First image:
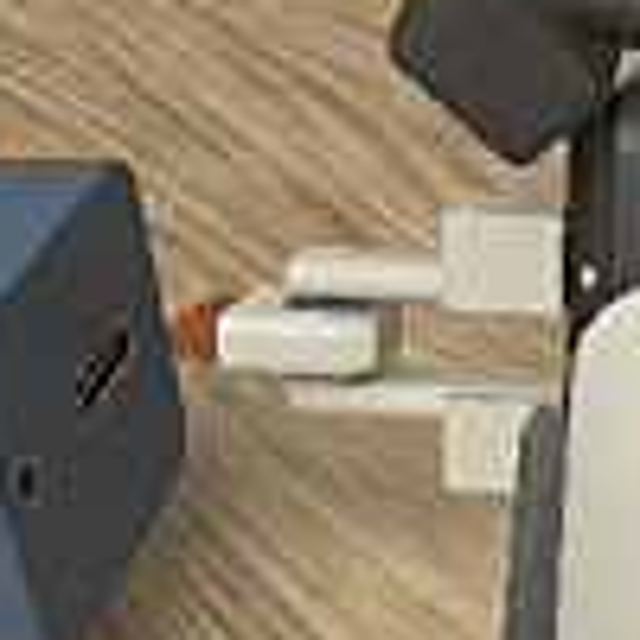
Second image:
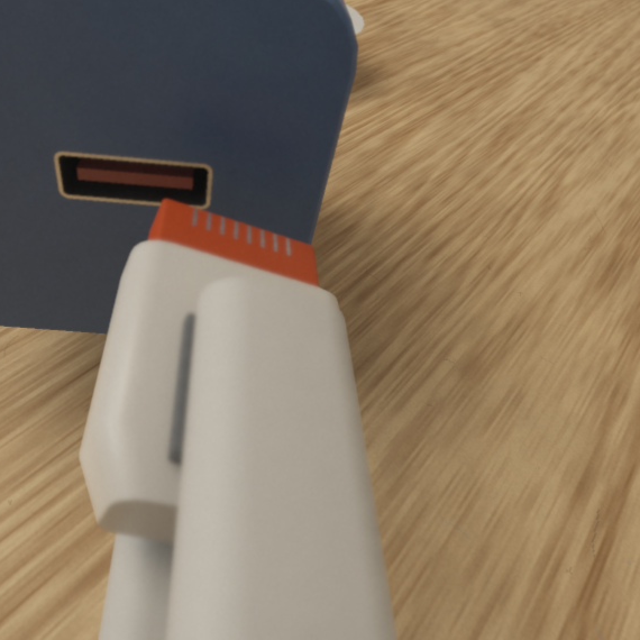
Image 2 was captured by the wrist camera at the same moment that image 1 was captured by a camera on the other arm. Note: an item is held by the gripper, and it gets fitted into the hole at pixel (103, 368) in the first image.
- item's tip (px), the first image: (192, 324)
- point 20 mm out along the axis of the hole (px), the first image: (198, 372)
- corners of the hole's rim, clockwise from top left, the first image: (122, 317), (130, 352), (84, 421), (75, 385)
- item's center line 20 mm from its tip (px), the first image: (287, 329)
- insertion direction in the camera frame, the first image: [-0.99, -0.03, 0.13]
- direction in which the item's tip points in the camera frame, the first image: [-0.99, -0.05, 0.12]
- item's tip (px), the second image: (232, 239)
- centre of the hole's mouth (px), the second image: (134, 181)
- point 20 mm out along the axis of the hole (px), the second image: (111, 265)
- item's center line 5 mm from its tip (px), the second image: (232, 263)
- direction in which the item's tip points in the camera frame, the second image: [0.02, -0.69, 0.73]
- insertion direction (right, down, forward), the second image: [0.02, -0.67, 0.74]
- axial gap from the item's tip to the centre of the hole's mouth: 13 mm
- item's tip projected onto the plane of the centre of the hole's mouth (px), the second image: (234, 188)
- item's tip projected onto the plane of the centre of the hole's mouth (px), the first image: (133, 321)
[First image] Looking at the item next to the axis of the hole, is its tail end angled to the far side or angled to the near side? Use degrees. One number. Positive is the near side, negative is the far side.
-1
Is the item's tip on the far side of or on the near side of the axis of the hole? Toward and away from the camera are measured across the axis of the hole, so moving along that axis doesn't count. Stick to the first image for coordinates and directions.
far side
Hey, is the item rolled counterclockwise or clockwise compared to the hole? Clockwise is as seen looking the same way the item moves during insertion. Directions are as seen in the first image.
clockwise
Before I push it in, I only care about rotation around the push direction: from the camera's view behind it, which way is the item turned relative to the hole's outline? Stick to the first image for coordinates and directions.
Clockwise
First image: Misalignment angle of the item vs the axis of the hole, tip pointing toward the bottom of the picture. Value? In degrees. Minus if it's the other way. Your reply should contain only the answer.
-1
